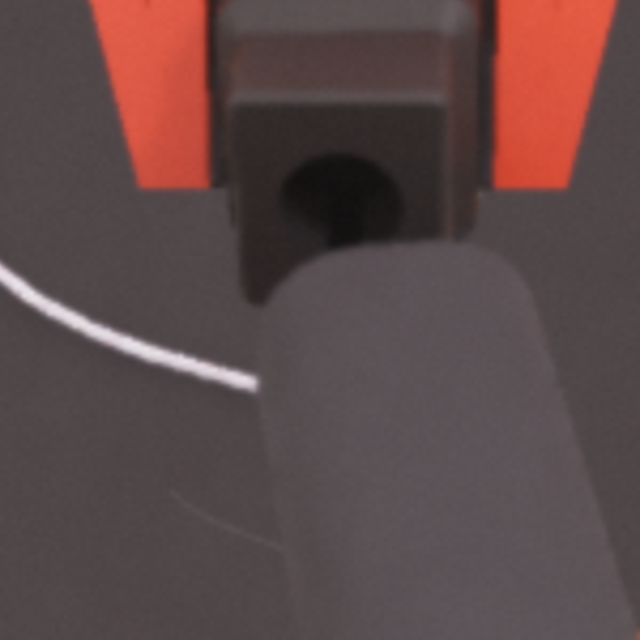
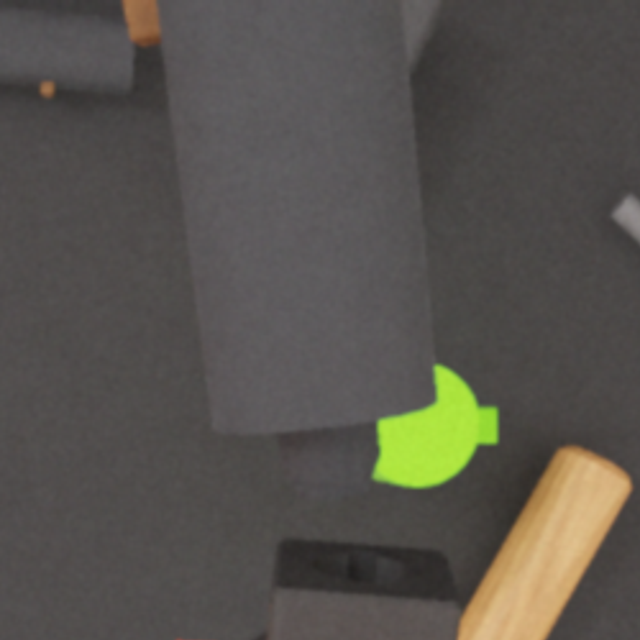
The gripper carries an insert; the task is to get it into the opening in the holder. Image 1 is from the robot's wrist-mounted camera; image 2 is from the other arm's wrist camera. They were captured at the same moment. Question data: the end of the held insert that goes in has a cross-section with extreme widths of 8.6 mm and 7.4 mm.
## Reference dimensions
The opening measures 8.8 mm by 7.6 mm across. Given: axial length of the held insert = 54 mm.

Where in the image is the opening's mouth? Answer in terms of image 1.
[340, 206]

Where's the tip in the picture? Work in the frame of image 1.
[379, 292]

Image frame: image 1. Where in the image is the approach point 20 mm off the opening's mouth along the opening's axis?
[316, 419]

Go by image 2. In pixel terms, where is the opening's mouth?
[364, 567]

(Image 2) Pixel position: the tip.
[334, 492]

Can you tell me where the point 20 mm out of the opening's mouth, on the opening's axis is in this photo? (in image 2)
[391, 286]

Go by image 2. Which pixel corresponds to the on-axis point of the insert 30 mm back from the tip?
[286, 61]

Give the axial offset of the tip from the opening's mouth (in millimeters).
4.8 mm

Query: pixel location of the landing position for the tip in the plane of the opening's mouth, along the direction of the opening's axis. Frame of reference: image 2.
[329, 555]

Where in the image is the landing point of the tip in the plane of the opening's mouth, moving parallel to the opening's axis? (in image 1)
[383, 244]

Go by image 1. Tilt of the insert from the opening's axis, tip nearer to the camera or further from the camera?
Further

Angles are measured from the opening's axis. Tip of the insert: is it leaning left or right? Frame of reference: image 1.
Left.

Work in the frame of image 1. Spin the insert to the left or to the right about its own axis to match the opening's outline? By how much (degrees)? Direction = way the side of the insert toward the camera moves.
Left, 3 degrees

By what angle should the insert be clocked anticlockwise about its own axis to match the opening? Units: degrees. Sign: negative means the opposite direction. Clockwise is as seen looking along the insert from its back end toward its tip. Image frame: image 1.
3

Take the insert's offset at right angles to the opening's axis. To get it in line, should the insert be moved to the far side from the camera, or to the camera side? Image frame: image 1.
To the camera side, 2.5 mm.

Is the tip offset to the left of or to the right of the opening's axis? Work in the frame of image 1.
Right
